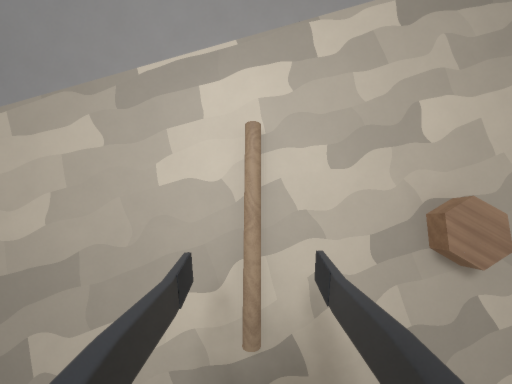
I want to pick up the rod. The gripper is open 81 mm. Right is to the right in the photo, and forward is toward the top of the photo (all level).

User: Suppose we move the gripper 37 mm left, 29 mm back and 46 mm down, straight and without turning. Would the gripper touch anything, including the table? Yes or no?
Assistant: No

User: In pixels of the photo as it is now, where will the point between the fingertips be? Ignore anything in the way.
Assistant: (210, 289)

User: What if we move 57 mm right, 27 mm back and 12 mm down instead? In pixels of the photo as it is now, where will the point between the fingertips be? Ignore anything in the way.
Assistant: (335, 302)

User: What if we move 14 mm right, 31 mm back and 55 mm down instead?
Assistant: (269, 289)
